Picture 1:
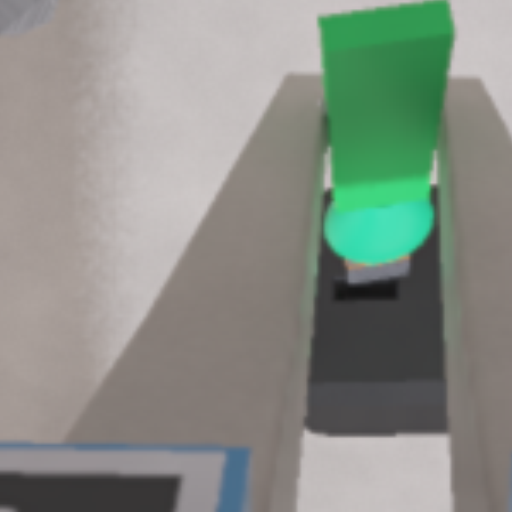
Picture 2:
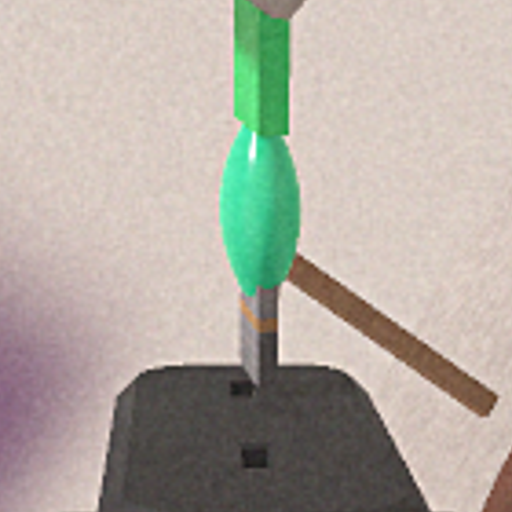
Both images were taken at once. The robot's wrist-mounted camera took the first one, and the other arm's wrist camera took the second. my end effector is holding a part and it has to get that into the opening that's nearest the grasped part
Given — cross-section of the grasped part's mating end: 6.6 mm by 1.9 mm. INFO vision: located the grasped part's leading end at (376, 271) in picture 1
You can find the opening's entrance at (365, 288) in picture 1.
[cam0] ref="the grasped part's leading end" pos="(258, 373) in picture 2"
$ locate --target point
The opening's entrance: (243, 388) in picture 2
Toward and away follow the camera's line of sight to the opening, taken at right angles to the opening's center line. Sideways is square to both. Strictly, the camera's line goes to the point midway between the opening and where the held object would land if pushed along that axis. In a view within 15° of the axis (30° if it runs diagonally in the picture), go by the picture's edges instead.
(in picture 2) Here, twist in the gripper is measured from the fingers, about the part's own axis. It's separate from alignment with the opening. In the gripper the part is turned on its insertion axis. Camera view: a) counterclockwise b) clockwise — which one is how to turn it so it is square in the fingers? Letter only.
b

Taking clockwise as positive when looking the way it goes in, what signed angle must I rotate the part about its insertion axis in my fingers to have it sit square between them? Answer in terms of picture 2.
11°

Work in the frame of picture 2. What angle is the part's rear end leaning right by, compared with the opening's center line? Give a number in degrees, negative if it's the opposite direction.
0

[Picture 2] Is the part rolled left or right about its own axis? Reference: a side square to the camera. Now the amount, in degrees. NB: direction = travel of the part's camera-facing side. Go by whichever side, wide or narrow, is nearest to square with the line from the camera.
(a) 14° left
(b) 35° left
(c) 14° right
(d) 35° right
c

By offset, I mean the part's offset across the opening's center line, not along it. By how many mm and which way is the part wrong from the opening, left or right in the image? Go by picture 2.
1 mm right

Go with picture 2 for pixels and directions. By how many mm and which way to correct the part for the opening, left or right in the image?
1 mm left

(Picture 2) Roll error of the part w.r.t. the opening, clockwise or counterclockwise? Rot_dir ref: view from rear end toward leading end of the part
counterclockwise

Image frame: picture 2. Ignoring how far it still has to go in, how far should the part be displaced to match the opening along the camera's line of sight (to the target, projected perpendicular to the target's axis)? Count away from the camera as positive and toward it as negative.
+1 mm

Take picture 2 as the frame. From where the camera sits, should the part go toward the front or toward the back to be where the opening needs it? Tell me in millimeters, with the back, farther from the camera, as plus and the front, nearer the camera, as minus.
+1 mm

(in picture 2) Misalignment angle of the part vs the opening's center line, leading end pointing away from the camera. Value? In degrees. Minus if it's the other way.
+9

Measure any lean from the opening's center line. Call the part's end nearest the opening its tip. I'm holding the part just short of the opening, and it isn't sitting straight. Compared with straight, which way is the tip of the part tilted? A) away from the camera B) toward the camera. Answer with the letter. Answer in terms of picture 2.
A
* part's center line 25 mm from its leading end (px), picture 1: (380, 186)
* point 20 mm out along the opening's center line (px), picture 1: (335, 224)
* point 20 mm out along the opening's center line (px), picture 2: (243, 173)
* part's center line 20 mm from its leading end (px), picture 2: (260, 161)
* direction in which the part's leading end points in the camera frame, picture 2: [-0.02, 0.95, 0.31]
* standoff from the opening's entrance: 2 mm
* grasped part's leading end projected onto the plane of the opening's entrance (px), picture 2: (258, 391)
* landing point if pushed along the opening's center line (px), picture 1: (379, 276)
